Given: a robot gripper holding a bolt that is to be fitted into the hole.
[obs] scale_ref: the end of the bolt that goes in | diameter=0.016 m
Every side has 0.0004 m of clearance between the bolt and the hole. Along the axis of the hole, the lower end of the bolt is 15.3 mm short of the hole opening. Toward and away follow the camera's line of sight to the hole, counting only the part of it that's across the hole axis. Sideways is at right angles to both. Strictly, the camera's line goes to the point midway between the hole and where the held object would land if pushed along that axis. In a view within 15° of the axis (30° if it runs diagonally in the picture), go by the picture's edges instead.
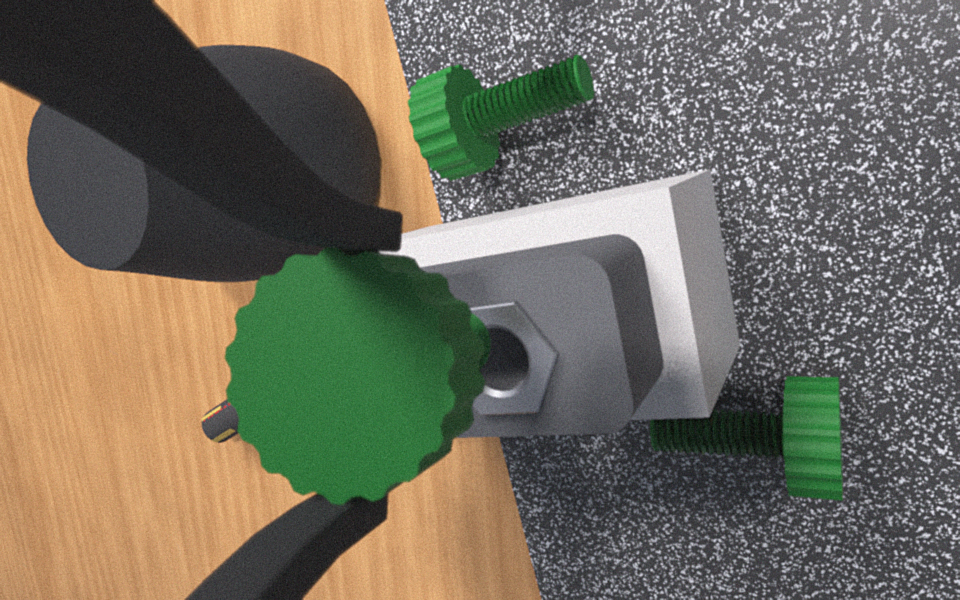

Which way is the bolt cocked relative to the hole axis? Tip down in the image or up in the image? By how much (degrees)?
down, 5 degrees
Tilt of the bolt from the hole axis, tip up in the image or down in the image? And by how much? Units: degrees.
down, 5 degrees
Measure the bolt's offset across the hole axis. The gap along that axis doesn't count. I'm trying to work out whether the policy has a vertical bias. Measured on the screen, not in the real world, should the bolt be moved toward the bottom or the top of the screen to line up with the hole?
Bottom
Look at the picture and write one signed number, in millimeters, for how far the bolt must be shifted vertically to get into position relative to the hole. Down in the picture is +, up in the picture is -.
+8.5 mm
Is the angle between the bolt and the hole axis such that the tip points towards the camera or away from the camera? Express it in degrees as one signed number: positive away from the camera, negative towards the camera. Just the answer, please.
15
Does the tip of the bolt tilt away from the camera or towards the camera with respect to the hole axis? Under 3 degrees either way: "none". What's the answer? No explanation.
away
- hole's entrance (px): [496, 361]
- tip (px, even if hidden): [458, 343]
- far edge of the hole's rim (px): [472, 376]
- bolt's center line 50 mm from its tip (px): [359, 369]
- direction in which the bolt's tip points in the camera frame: [0.29, -0.03, 0.96]
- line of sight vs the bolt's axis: 19 degrees
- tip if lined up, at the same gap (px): [468, 381]
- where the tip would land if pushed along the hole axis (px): [487, 325]
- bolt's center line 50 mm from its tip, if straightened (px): [317, 428]
